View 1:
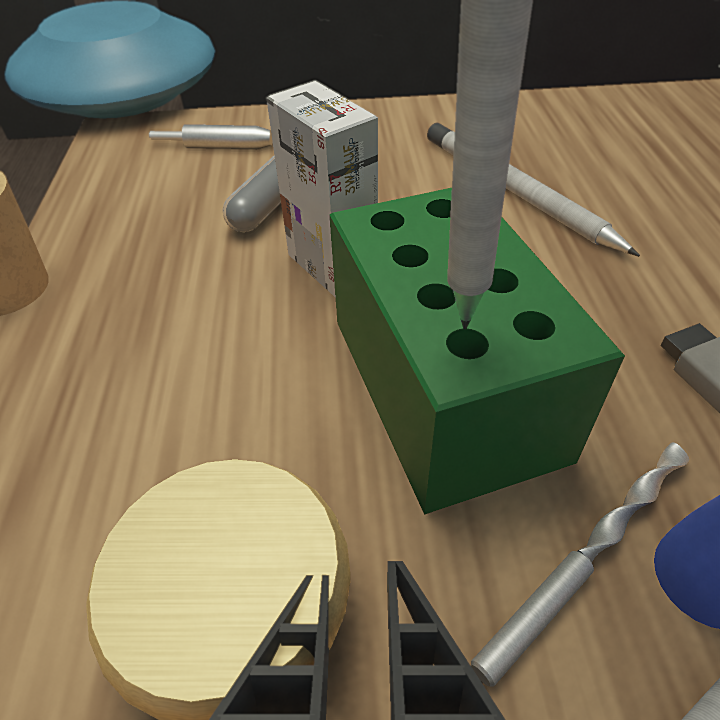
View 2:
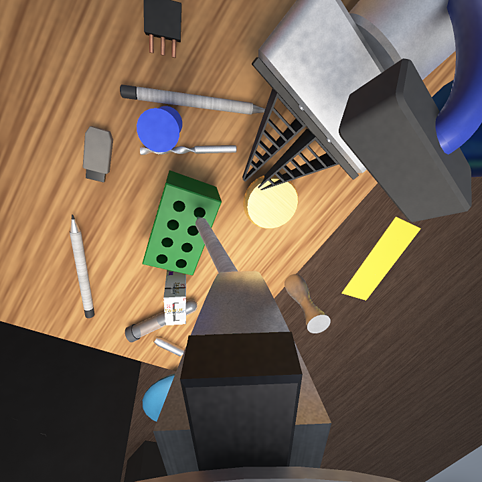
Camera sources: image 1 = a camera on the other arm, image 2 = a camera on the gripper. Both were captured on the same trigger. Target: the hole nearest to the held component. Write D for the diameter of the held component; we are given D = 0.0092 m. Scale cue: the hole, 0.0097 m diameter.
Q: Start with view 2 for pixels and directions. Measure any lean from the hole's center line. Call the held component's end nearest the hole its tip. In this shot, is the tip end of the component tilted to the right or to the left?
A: It's tilted to the left.
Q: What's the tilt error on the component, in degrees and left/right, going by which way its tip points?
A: 8° left
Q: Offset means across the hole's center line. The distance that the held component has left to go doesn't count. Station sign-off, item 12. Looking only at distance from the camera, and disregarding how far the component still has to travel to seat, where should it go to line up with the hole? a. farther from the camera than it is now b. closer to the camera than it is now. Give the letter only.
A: b
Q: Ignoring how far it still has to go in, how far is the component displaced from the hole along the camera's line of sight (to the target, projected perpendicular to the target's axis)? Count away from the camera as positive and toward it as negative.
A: +3 mm
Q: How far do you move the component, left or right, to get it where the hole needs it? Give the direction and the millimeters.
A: 2 mm right
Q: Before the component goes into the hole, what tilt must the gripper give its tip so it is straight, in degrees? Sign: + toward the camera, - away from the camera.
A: +3°
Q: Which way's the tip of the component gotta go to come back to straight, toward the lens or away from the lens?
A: Toward
